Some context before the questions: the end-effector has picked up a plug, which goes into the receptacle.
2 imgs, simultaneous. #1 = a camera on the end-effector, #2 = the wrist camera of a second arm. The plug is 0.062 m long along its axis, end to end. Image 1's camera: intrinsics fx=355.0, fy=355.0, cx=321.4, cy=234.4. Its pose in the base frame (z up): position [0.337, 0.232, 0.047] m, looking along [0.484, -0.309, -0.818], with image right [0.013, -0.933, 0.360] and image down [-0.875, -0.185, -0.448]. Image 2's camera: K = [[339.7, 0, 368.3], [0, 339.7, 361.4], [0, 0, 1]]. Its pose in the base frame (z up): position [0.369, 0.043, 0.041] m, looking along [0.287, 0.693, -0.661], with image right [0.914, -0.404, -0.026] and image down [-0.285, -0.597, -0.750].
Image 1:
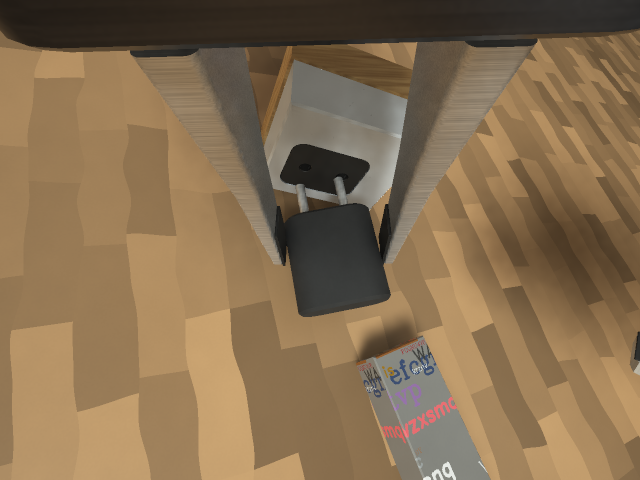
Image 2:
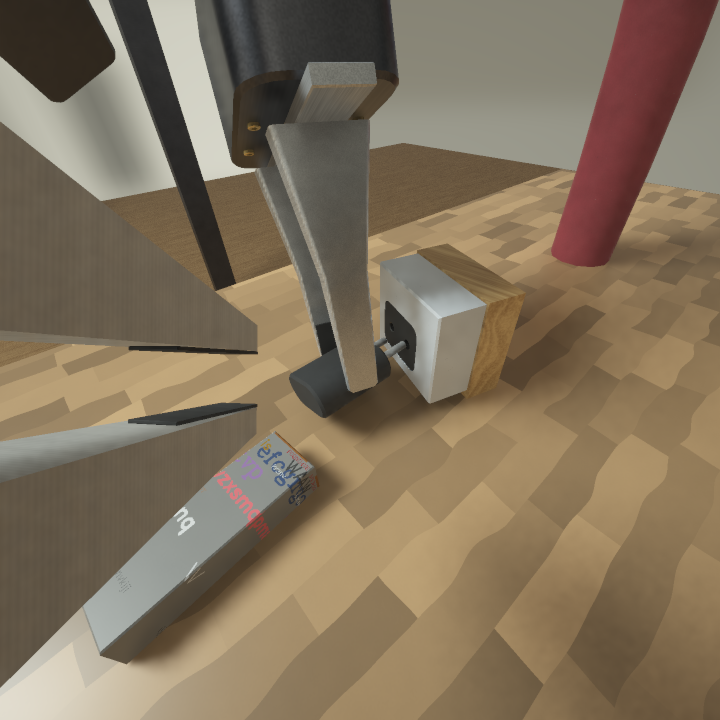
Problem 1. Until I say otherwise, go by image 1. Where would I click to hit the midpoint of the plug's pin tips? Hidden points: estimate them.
(318, 181)
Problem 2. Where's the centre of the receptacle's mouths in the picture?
(323, 172)
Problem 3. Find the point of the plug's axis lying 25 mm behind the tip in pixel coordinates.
(328, 228)
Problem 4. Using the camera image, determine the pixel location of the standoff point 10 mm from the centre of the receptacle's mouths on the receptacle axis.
(323, 189)
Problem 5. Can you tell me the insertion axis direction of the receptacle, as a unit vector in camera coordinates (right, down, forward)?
[0.01, -0.87, 0.48]
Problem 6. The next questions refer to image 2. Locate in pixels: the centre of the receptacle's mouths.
(399, 335)
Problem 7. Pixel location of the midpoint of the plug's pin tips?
(394, 341)
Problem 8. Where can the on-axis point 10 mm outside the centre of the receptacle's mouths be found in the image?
(383, 340)
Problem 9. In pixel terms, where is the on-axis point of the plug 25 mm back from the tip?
(361, 362)
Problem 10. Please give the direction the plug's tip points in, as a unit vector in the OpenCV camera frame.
[0.78, -0.48, 0.40]
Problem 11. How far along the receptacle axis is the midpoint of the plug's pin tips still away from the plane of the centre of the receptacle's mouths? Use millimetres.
2.4 mm
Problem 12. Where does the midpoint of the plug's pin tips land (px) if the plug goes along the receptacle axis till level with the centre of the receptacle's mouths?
(398, 340)
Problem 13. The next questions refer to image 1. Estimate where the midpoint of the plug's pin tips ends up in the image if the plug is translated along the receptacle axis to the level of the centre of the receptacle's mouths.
(318, 177)
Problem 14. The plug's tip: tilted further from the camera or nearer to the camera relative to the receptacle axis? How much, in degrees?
9 degrees nearer
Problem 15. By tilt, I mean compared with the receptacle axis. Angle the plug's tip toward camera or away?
away
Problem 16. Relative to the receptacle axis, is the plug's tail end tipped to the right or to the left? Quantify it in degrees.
12 degrees right
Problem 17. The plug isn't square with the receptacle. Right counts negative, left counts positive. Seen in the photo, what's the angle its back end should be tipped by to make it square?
12°
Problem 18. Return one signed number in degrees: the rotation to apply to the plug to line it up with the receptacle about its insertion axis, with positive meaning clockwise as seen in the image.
23
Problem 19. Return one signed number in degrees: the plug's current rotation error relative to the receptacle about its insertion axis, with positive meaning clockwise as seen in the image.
-23
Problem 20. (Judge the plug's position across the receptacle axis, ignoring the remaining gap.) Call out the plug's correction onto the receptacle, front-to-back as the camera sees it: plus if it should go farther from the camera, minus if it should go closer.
-3.9 mm
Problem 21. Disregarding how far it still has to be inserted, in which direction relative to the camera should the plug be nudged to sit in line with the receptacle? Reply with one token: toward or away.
toward
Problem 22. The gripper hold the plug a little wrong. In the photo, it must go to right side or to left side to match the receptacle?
Right side
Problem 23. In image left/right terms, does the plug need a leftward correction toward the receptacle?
No
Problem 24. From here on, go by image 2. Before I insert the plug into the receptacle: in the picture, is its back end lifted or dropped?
Dropped
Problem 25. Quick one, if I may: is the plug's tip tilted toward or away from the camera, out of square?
Away
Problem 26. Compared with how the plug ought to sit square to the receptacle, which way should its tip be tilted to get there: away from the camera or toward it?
Toward it
